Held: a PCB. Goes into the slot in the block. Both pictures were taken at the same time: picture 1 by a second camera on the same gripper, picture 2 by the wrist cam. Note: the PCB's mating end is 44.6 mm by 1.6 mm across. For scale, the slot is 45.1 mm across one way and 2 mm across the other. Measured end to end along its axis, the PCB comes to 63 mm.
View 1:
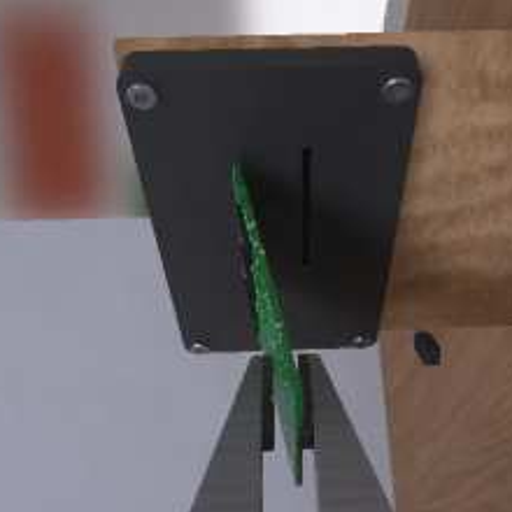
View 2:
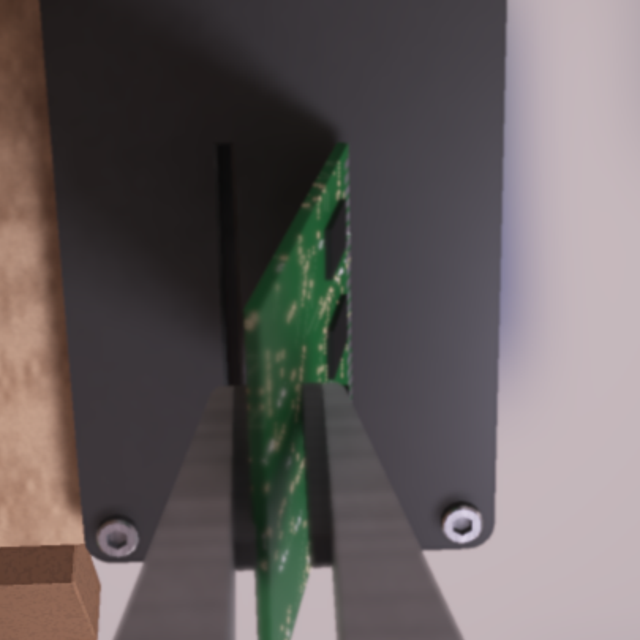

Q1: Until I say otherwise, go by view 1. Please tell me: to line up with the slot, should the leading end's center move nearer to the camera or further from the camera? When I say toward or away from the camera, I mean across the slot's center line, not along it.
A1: nearer
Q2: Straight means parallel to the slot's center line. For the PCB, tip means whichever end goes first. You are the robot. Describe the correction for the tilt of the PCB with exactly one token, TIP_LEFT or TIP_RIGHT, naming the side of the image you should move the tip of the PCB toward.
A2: TIP_RIGHT
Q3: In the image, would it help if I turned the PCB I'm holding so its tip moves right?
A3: Yes
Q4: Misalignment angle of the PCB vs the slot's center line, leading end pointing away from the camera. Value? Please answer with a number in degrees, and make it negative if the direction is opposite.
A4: +1
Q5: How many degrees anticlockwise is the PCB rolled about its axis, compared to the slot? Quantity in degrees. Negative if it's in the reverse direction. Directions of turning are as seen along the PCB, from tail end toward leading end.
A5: 0
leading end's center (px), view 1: (241, 223)
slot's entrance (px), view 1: (306, 214)
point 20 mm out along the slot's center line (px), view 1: (310, 275)
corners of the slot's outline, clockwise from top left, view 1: (302, 150), (311, 149), (309, 267), (302, 267)
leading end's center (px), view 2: (345, 287)
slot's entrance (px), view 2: (229, 292)
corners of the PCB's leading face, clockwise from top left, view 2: (337, 144), (348, 144), (352, 421), (342, 420)
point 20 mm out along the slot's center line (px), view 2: (226, 345)
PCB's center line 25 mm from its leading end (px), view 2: (318, 358)
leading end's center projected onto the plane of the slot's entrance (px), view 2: (344, 283)
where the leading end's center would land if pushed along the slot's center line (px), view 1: (241, 218)
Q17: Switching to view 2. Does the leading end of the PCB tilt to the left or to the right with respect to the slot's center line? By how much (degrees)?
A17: 12° right
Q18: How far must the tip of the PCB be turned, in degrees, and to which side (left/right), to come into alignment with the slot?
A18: 12 degrees, left
